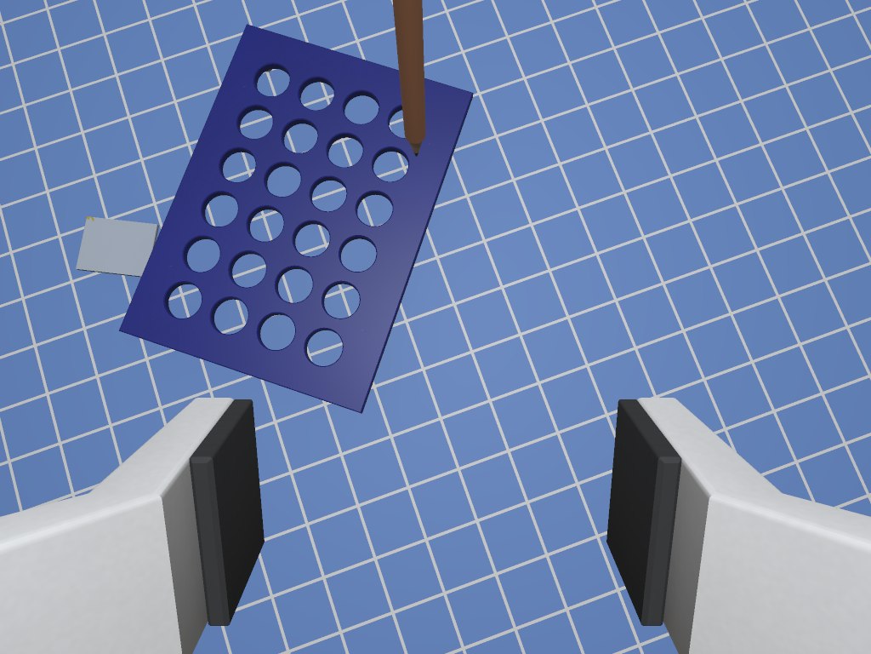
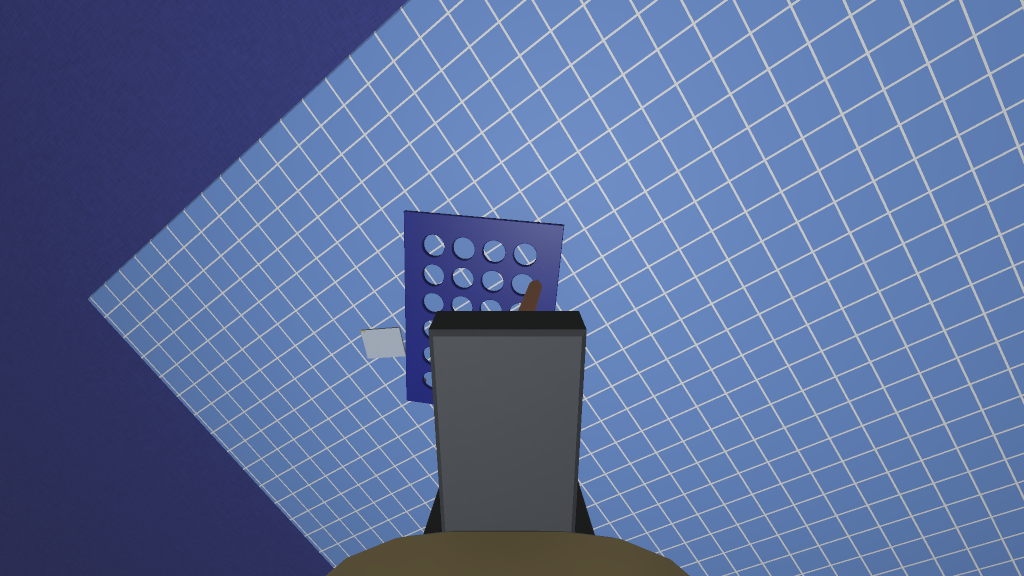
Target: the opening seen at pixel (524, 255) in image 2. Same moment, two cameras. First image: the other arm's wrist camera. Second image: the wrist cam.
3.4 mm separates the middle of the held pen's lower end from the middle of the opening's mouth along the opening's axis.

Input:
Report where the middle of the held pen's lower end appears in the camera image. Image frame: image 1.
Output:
[416, 155]
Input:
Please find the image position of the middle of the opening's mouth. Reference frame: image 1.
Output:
[406, 121]
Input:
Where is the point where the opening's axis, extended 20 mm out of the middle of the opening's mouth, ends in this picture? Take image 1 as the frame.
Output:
[403, 96]
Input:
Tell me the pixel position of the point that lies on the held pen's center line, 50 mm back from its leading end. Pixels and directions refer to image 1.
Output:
[412, 84]
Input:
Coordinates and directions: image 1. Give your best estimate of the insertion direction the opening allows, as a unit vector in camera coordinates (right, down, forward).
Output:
[0.01, 0.16, 0.99]
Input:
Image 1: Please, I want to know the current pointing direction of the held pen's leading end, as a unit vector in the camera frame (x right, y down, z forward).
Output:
[0.00, 0.22, 0.98]
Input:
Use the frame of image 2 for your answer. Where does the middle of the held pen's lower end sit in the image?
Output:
[537, 280]
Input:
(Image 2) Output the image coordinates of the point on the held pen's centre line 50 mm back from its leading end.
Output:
[529, 302]
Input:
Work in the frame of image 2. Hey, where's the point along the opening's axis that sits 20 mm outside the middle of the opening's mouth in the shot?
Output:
[521, 263]
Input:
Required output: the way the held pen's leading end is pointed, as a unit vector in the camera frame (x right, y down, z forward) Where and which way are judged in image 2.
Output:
[0.14, -0.25, 0.96]
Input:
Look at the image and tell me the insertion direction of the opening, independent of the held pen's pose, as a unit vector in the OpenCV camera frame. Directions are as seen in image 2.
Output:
[0.14, -0.31, 0.94]
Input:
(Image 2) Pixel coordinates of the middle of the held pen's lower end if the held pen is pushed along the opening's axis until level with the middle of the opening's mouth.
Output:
[538, 278]
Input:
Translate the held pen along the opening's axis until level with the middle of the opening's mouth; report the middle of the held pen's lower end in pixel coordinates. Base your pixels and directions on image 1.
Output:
[416, 159]
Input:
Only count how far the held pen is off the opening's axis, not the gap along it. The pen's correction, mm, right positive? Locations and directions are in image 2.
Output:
-13.0 mm
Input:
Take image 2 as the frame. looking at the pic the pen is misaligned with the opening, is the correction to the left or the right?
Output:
to the left
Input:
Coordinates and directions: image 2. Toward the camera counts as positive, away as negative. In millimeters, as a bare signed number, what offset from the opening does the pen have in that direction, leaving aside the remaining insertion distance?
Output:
-11.5
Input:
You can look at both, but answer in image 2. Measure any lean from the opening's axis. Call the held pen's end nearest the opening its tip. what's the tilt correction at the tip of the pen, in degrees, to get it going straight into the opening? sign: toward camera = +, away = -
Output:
+3°
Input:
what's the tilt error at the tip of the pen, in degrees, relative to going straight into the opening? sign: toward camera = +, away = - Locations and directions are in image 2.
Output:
-3°
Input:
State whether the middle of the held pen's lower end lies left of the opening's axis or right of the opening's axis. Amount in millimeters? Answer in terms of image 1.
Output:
Right, 2.7 mm
